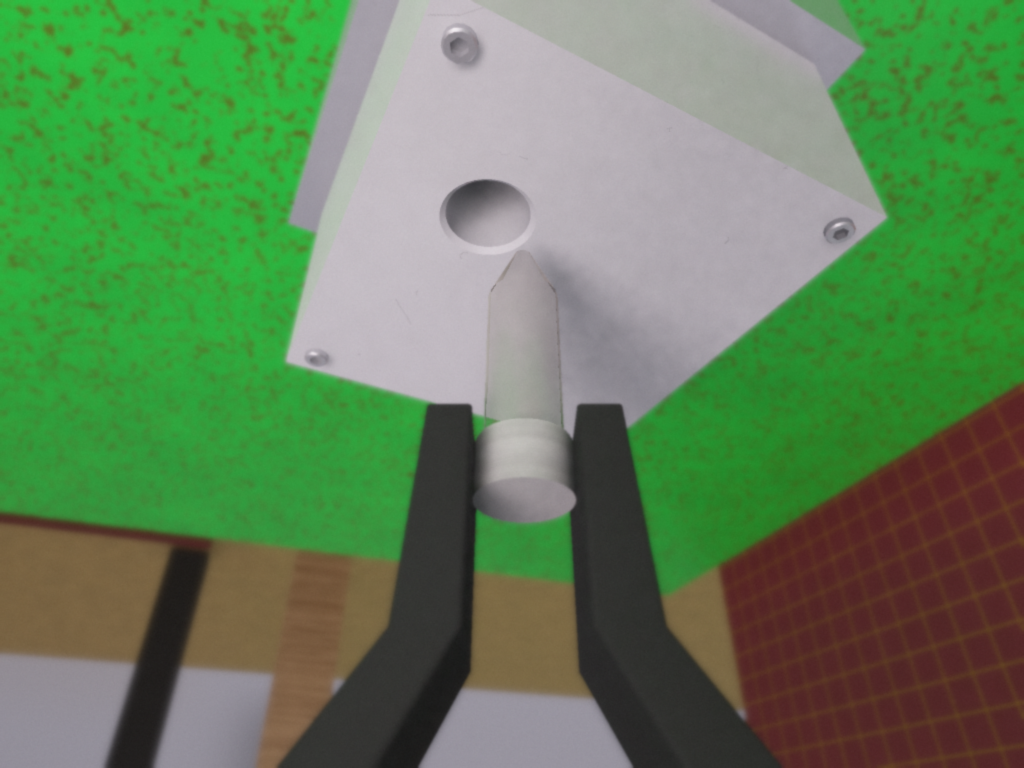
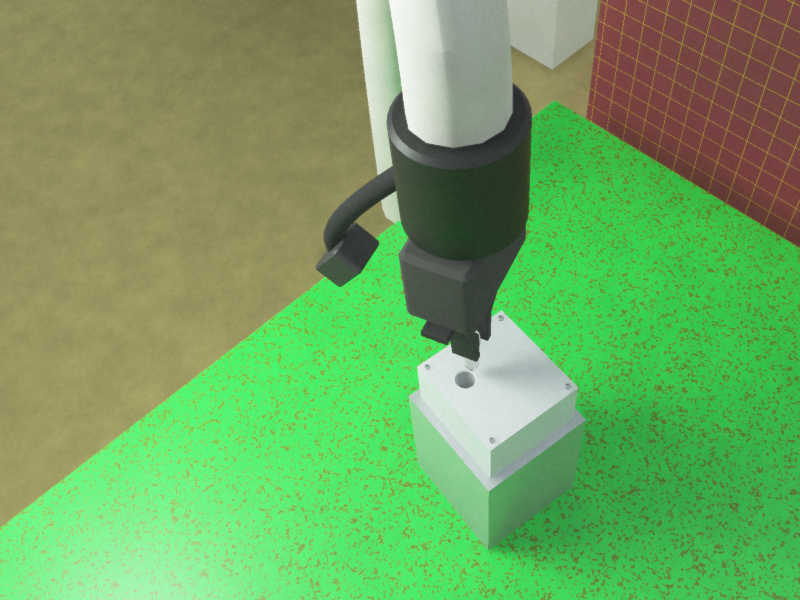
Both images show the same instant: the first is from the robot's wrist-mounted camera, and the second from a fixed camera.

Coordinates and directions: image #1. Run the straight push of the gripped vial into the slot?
No. Move the gripped vial 5.9 mm left and 2.2 mm toward the camera. Then slide it straight in.
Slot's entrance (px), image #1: (487, 219)
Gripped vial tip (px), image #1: (522, 255)
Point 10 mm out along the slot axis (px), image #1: (486, 260)
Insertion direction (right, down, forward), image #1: [0.00, -0.81, 0.58]
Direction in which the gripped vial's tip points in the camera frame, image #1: [0.00, -0.81, 0.58]
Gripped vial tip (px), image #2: (471, 369)
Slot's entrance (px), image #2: (465, 379)
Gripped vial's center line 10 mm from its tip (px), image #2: (471, 362)
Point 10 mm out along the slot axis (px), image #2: (465, 372)
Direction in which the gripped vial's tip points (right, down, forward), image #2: [0.08, 0.58, 0.81]
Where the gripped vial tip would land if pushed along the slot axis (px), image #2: (471, 374)
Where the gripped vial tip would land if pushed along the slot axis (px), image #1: (522, 229)
